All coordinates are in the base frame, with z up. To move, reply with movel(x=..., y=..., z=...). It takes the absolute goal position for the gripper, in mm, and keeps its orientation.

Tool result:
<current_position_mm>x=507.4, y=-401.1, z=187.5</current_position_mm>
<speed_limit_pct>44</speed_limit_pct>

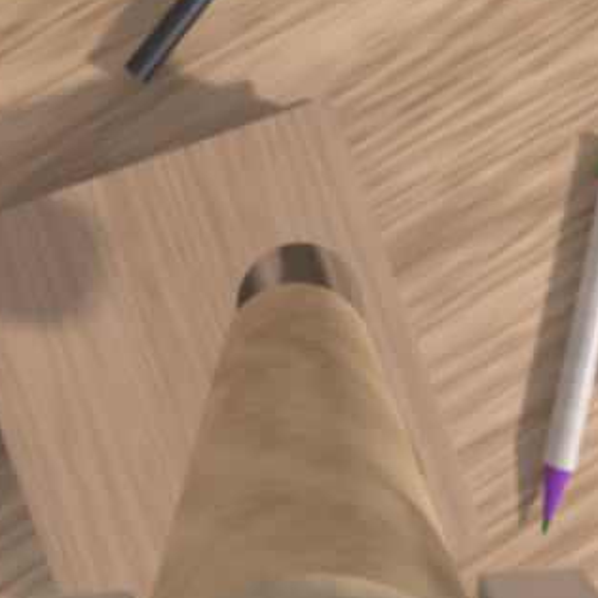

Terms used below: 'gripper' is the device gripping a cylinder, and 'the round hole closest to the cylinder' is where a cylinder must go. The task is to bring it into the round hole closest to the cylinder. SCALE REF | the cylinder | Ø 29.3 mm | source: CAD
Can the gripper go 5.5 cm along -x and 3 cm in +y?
movel(x=452.4, y=-371.1, z=187.5)
